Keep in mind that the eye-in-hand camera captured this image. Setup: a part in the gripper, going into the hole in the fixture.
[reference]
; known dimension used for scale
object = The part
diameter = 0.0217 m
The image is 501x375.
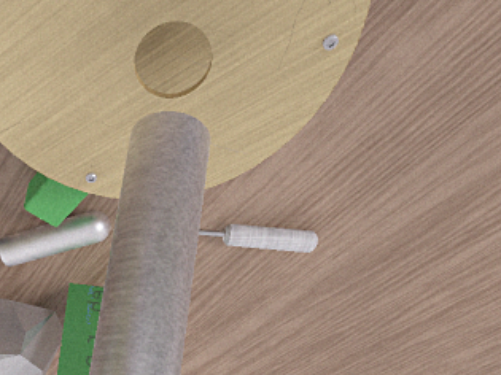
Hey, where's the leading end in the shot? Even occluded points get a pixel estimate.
(169, 139)
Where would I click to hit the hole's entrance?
(172, 61)
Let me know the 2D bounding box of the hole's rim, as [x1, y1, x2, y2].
[134, 21, 212, 98]
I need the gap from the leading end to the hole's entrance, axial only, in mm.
29.4
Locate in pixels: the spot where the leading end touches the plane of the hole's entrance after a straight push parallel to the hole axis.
(171, 77)
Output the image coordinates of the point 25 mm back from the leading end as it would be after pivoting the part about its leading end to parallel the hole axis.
(168, 203)
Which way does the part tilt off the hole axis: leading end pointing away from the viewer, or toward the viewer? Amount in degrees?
16 deg toward
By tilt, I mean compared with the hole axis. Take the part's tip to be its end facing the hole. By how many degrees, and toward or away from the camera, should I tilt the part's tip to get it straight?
16 degrees, away from the camera.
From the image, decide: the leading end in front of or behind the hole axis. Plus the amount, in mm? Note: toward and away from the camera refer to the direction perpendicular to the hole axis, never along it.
4.8 mm behind
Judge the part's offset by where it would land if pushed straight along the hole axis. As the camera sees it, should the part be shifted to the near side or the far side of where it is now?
the near side
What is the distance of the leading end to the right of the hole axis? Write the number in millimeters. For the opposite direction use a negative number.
-0.4
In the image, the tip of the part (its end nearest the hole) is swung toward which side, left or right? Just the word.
right
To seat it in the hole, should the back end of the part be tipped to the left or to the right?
right
